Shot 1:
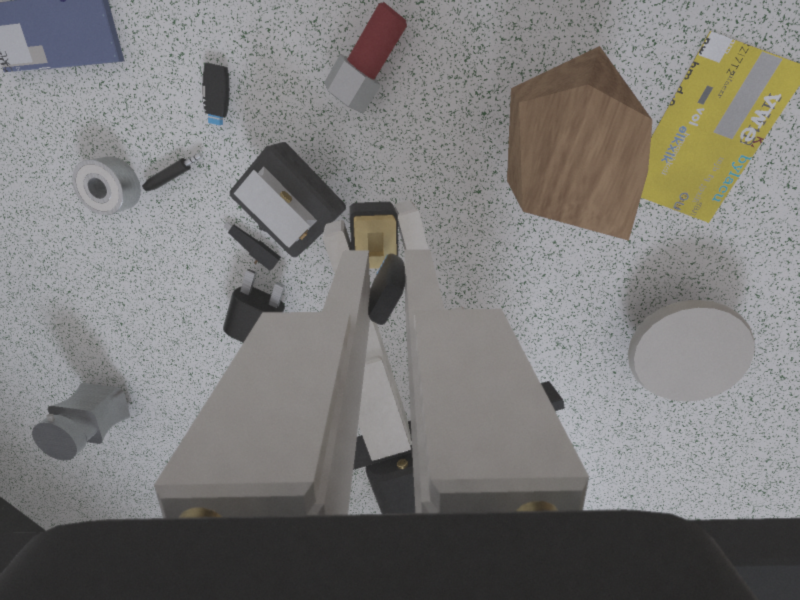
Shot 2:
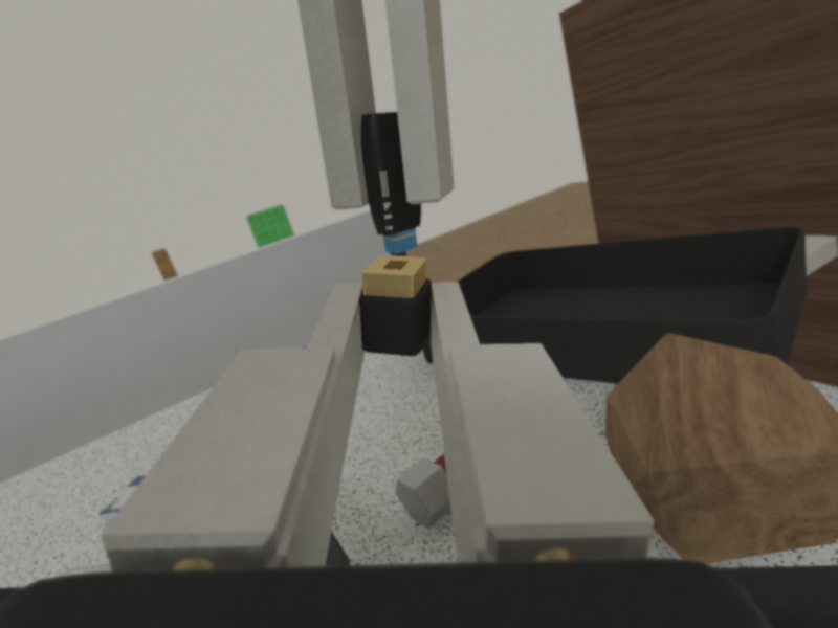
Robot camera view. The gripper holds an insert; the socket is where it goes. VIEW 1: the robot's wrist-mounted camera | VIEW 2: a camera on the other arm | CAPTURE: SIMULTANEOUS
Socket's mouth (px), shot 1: (375, 244)
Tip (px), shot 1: (387, 266)
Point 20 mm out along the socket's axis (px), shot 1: (379, 263)
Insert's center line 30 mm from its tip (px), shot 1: (386, 299)
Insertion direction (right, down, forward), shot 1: [-0.11, -0.40, 0.91]
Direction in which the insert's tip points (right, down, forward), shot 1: [-0.01, -0.39, 0.92]
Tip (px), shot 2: (401, 249)
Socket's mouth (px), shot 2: (395, 264)
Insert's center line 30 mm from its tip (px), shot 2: (387, 131)
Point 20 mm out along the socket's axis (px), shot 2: (393, 193)
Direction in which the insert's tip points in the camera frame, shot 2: [0.10, 0.93, 0.34]
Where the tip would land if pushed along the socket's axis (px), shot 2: (402, 271)
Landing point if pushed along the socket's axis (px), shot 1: (386, 260)
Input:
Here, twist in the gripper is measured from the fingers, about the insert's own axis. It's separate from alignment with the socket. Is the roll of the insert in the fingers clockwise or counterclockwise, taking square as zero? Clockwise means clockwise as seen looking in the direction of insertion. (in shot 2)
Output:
Clockwise
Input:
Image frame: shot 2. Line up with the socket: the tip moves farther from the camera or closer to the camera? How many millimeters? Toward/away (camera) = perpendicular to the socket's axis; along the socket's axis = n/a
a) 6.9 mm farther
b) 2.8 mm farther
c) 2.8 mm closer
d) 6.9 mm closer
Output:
a
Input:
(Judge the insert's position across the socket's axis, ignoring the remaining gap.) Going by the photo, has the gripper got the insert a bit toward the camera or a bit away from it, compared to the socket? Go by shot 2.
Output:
A bit toward the camera, 6.9 mm.
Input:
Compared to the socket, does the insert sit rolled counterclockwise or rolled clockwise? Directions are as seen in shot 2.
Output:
Clockwise
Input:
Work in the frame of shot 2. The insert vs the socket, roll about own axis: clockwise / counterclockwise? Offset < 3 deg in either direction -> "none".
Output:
Clockwise
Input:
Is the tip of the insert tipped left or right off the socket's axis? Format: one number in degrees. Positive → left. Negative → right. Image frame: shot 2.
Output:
-5
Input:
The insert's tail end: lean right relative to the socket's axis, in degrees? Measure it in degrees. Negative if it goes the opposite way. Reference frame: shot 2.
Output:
-5
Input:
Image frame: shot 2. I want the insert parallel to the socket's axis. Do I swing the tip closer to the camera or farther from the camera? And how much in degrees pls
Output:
Farther, 2 deg
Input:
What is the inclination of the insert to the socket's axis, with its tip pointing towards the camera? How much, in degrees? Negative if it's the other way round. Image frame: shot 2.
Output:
2
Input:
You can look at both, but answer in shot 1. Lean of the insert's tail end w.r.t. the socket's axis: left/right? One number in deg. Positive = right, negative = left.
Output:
-5
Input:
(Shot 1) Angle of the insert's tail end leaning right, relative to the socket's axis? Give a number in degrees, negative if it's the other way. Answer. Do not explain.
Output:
-5
